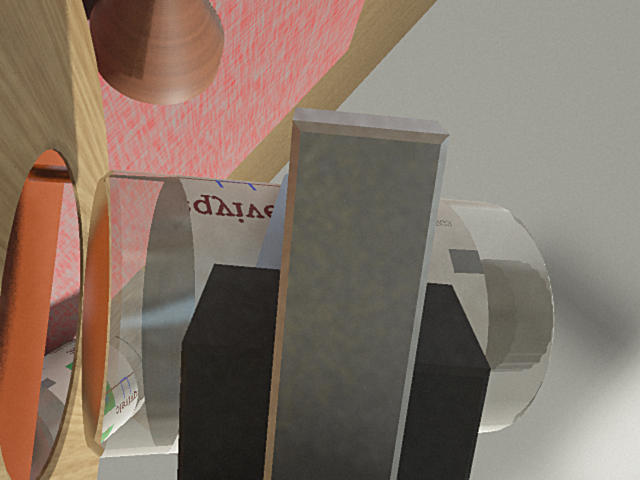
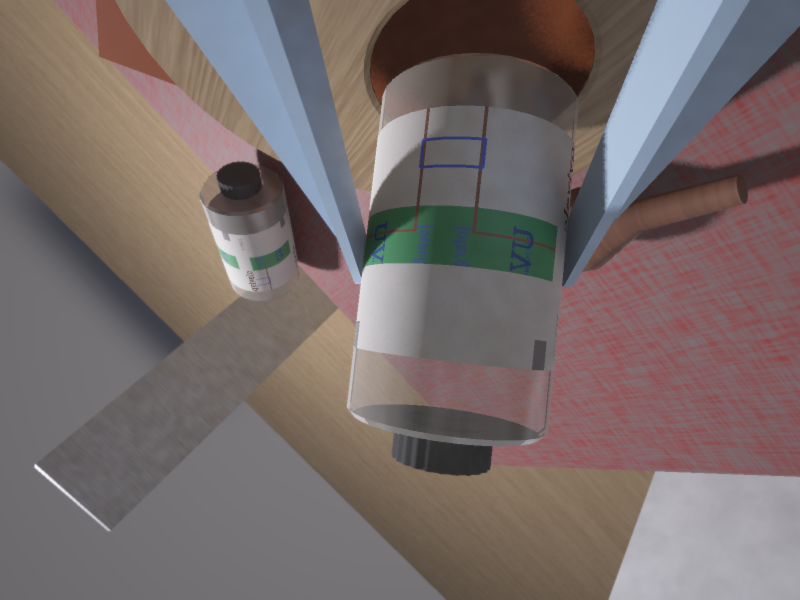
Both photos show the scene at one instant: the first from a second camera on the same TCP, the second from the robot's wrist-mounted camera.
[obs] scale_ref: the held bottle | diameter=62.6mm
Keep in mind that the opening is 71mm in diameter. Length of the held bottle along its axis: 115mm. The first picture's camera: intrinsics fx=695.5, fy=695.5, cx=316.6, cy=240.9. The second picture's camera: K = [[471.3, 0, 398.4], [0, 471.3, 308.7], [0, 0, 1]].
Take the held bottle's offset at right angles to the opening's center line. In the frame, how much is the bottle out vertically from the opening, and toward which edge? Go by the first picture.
1.3 mm, toward the top edge

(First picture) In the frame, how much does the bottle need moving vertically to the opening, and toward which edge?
1.3 mm, toward the bottom edge

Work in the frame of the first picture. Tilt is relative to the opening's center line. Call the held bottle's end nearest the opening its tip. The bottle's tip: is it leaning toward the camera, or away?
toward

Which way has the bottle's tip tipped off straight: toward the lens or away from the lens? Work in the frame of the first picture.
Toward the lens, by 15°.

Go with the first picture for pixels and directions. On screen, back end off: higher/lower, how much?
Higher, 2°

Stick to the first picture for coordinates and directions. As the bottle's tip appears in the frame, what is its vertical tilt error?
Tip tilted down

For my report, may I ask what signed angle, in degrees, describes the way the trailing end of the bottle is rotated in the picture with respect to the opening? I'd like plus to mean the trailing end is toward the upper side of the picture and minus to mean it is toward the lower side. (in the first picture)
+2°

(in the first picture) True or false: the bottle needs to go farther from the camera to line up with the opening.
False
